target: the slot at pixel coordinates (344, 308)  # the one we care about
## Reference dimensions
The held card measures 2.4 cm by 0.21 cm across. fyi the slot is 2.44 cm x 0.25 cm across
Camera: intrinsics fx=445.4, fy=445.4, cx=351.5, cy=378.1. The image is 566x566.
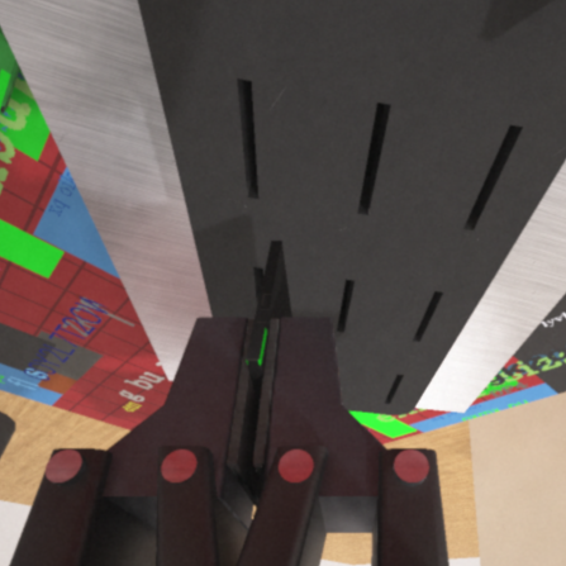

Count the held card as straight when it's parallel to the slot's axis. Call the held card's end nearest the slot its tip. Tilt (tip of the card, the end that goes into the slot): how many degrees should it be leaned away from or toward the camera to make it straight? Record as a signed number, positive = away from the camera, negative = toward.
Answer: -11°

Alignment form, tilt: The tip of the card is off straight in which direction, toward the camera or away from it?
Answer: The tip is off straight by 11° away from the camera.

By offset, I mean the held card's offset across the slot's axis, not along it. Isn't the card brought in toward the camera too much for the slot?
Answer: Yes

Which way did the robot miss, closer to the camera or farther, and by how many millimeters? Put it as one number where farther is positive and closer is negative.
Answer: -25.7 mm

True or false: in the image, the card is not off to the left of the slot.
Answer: False

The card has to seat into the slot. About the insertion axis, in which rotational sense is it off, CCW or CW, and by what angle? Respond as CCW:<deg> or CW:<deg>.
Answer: CCW:8

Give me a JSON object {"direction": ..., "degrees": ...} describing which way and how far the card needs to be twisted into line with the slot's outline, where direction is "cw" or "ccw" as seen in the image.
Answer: {"direction": "cw", "degrees": 8}

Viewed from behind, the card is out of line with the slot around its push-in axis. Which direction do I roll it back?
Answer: Clockwise
